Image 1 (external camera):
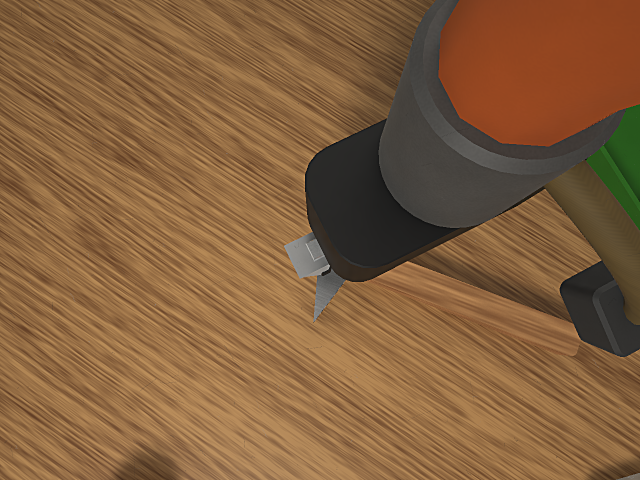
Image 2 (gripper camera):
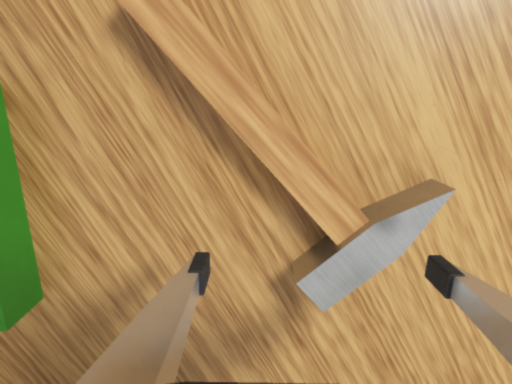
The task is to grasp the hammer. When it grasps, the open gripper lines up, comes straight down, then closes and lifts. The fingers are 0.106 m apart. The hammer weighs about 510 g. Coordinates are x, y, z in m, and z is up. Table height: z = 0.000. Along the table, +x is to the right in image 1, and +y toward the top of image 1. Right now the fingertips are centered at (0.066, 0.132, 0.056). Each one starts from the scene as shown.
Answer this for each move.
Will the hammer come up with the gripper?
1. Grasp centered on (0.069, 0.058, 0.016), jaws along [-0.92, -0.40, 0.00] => No
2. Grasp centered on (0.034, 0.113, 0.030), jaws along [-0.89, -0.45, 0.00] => No
